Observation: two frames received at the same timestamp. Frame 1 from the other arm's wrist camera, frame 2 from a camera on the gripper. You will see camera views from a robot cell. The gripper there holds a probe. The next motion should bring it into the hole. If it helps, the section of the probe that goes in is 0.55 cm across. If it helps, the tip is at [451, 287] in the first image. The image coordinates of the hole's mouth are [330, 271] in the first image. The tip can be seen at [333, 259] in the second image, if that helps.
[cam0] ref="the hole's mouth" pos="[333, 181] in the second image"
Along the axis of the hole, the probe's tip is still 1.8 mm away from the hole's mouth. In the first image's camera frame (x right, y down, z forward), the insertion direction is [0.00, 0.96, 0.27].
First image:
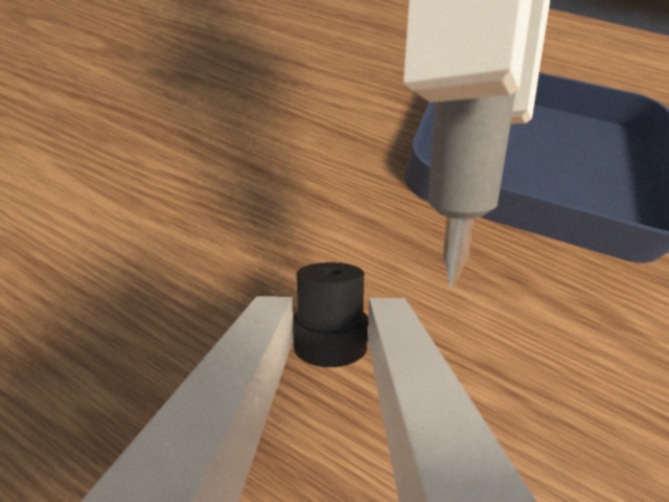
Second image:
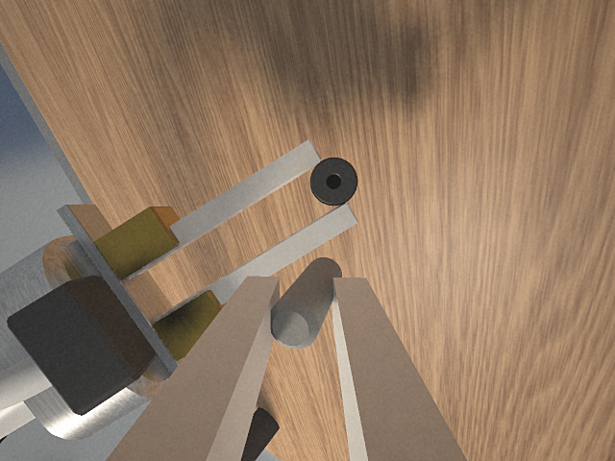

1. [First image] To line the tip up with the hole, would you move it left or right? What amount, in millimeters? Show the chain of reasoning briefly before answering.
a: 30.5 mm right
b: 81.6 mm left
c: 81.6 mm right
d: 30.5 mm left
Tip at [451, 287], hole at [330, 271]
Gap along the axis ≈ 1.8 mm
Pushed straight in, it lands at [450, 294]
Its miss has a component of 120.2 px right
Scale that way ≈ 3.94 px/mm
Offset = 120.2 / 3.94 = 30.5 mm
Final answer: d
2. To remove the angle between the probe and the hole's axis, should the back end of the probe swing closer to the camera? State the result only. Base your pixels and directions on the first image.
no
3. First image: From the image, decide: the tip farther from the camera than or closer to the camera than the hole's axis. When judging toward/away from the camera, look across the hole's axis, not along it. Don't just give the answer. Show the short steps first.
Tip at [451, 287], hole at [330, 271]
Gap along the axis ≈ 1.8 mm
Pushed straight in, it lands at [450, 294]
Its miss has a component of 16.7 px closer to the camera
Scale that way ≈ 1.3 px/mm
Offset = 16.7 / 1.3 = 12.8 mm
Final answer: closer
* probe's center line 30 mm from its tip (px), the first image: [467, 152]
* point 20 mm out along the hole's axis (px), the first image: [330, 199]
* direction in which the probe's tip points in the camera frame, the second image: [0.25, -0.21, 0.95]
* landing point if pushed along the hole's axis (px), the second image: [333, 258]
